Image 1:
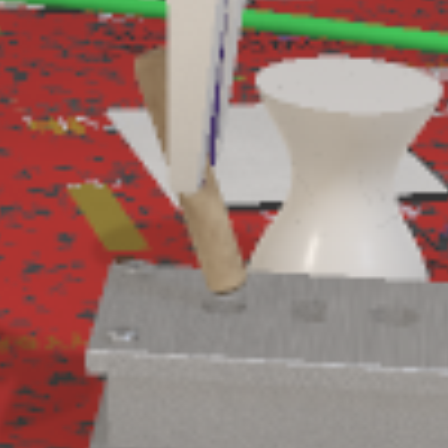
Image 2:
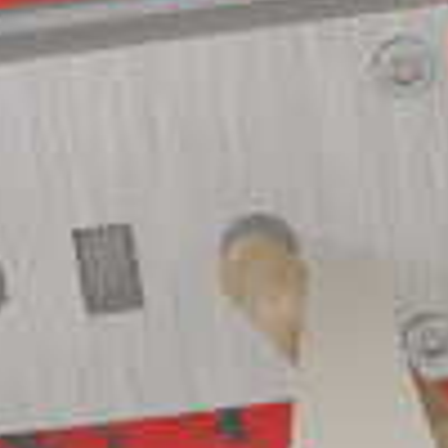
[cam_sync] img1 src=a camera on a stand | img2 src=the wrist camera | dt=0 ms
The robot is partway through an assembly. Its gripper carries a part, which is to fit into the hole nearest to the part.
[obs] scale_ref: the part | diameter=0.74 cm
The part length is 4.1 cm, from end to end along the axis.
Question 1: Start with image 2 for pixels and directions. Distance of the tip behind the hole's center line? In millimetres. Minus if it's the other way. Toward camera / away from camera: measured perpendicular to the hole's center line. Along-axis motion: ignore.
-0.2

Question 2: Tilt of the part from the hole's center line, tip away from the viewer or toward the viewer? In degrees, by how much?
2° toward

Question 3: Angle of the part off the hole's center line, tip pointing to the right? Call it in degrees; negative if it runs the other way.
-20
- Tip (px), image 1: (230, 288)
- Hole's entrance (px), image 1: (223, 306)
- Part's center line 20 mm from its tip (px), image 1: (193, 178)
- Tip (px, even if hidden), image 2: (248, 263)
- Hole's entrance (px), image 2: (258, 250)
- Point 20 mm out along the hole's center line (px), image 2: (269, 341)
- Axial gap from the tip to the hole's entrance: 3.3 mm
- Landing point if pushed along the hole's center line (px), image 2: (247, 250)
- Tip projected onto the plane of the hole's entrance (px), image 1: (229, 306)
